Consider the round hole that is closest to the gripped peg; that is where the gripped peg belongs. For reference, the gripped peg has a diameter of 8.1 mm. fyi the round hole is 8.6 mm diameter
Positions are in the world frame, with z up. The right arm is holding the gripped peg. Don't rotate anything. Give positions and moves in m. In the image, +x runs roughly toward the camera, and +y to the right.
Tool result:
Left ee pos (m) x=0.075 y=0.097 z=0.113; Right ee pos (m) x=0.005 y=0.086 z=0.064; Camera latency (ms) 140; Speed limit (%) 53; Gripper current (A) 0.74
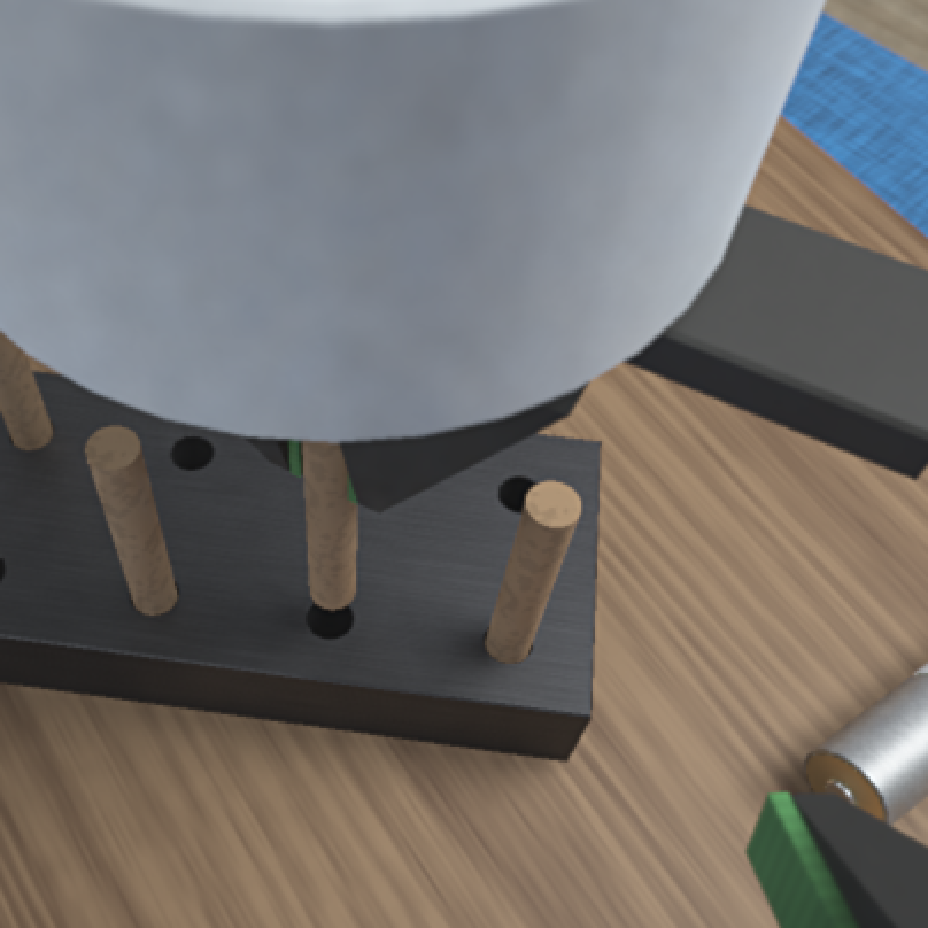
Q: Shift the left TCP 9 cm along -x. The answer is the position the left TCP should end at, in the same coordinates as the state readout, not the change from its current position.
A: x=-0.015 y=0.097 z=0.113

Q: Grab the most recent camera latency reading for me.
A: 140 ms
